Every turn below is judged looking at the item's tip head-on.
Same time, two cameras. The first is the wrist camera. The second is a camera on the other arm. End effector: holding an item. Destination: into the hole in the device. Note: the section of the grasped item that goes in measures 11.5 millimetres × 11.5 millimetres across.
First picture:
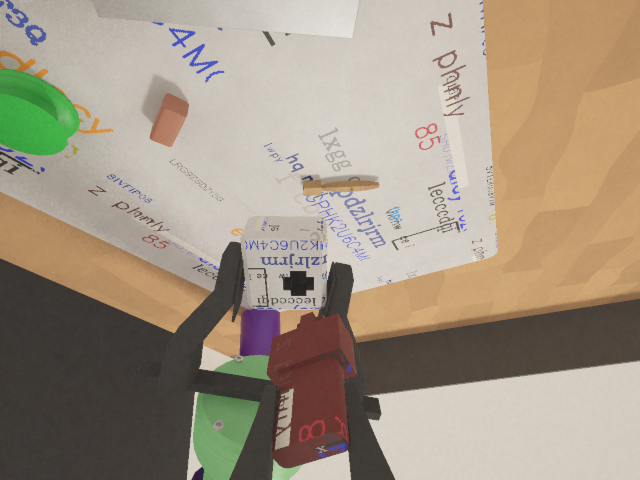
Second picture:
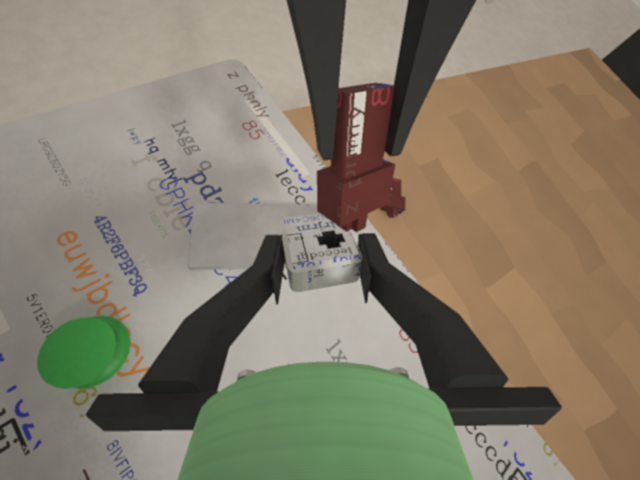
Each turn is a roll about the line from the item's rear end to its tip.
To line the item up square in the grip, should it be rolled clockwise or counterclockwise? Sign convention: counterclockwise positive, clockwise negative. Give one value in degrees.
25
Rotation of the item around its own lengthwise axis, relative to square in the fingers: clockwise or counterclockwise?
Clockwise
